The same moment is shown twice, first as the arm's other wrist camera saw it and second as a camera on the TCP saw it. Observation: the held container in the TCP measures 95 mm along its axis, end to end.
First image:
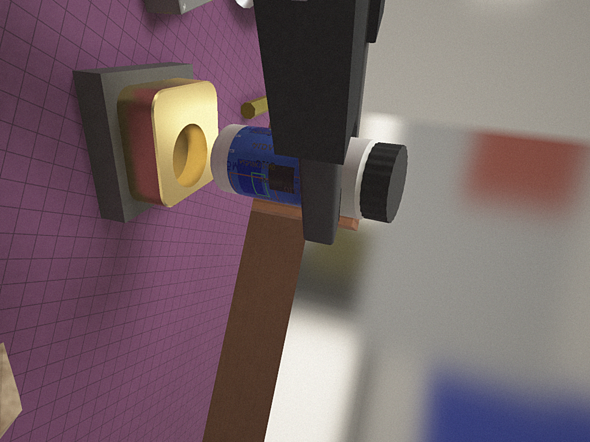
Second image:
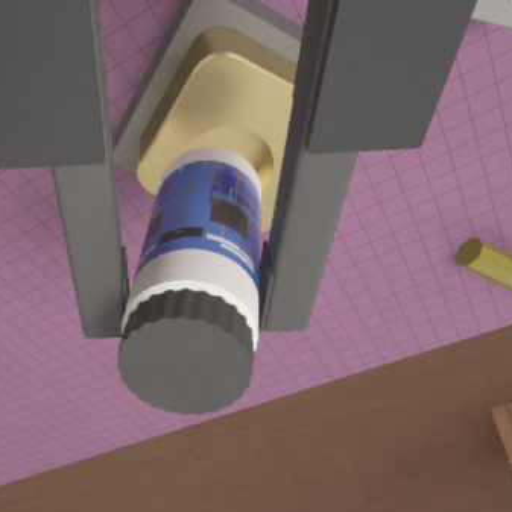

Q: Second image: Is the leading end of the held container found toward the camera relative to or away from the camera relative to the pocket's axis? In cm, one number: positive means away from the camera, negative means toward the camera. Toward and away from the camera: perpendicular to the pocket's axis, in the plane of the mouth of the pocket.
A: -1.47
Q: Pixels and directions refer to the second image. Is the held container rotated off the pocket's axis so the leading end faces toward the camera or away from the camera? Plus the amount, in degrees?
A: 9° away
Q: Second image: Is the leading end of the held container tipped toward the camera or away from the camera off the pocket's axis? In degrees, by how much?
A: 9° away
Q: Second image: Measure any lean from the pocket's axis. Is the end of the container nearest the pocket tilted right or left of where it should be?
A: right
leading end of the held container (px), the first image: [229, 158]
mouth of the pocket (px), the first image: [191, 156]
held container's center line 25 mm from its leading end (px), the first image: [267, 164]
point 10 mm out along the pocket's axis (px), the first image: [205, 158]
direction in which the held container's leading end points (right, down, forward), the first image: [-0.89, -0.20, 0.42]
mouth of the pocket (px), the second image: [225, 170]
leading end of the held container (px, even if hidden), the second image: [209, 193]
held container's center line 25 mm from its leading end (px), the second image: [204, 229]
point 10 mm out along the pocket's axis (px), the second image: [226, 184]
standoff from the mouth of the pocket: 3.38 cm
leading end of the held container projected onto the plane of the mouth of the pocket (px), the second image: [205, 141]
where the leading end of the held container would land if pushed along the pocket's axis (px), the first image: [177, 149]
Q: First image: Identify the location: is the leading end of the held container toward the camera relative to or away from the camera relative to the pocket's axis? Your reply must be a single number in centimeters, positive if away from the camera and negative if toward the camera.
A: -1.61
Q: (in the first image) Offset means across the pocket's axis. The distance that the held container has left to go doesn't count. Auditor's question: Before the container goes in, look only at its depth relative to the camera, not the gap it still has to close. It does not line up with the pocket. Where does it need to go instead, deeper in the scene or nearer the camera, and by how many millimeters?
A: Deeper in the scene, 16.1 mm
